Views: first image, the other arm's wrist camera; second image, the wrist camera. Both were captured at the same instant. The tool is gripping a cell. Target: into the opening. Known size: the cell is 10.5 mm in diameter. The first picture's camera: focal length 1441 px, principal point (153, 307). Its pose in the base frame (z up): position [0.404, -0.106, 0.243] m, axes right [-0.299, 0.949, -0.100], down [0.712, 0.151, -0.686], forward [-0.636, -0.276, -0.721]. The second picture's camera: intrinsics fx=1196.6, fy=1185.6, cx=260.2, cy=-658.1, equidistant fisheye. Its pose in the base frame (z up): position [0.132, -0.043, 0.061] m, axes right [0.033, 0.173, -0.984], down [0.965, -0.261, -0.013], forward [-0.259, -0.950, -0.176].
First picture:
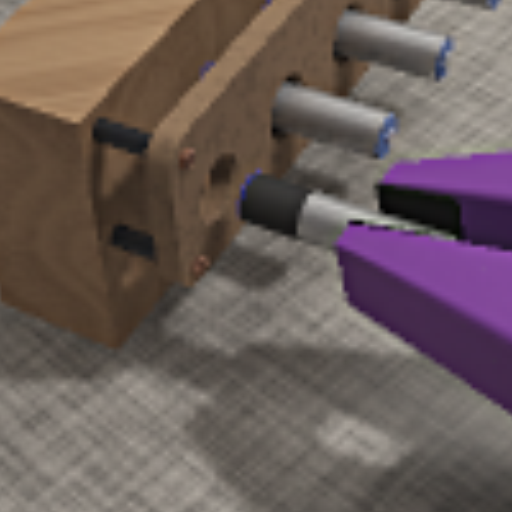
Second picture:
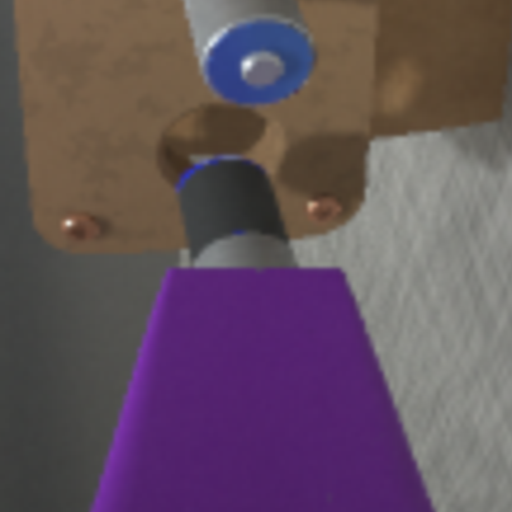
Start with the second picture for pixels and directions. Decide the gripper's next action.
It's lined up and straight, so slide it straight in.
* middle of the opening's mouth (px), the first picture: (219, 188)
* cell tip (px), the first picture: (249, 196)
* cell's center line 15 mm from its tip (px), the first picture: (314, 218)
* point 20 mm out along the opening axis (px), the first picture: (305, 217)
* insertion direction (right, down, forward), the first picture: [-0.84, -0.33, 0.43]
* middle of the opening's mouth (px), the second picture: (221, 151)
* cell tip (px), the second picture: (224, 188)
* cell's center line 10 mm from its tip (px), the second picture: (238, 244)
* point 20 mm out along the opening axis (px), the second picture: (250, 259)
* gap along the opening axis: 7.2 mm
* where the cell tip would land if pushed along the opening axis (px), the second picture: (215, 152)
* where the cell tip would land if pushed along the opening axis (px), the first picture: (218, 186)
